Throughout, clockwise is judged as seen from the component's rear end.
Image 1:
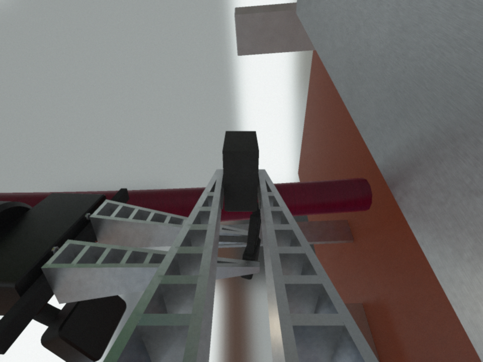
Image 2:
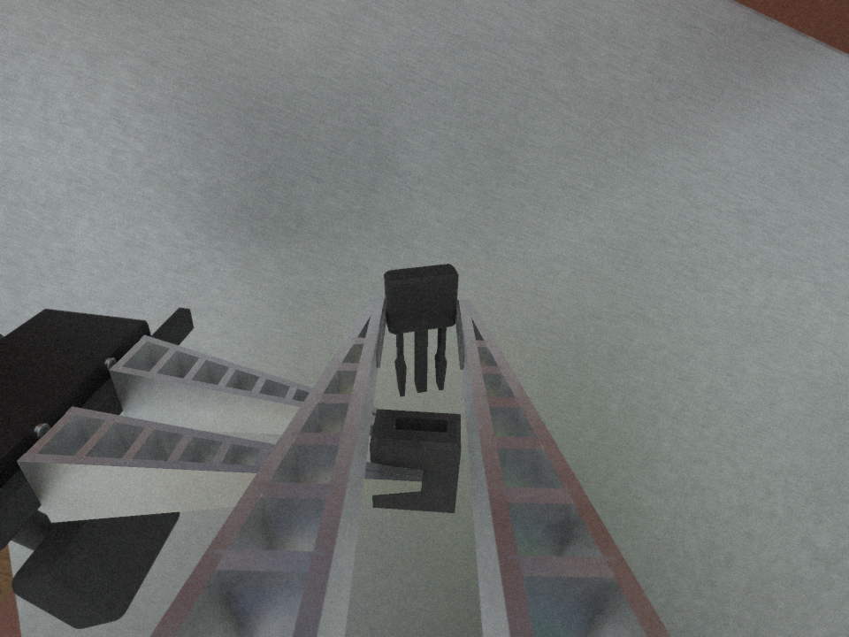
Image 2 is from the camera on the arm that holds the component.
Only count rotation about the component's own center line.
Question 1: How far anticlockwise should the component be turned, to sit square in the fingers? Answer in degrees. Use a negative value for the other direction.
-13.2
